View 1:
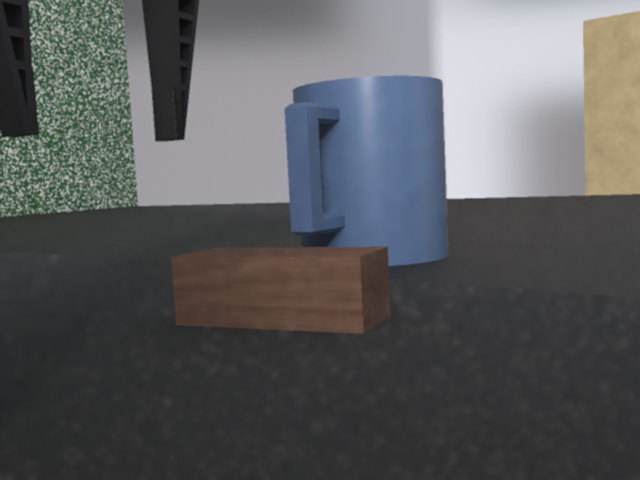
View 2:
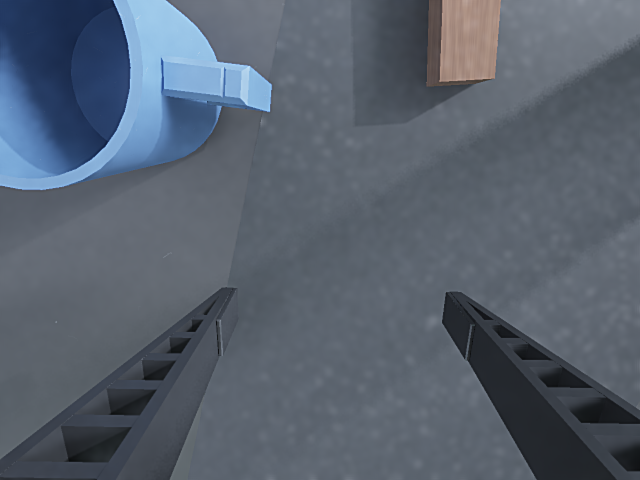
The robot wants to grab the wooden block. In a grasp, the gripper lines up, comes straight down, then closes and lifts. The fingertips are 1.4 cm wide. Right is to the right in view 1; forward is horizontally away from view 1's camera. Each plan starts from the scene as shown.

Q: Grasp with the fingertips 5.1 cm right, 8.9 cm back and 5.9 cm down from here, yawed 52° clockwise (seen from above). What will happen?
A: It slips out as the fingers close.

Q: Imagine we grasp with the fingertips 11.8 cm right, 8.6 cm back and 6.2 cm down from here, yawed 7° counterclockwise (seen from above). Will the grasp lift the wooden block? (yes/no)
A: no

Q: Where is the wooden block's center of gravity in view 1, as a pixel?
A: (280, 286)
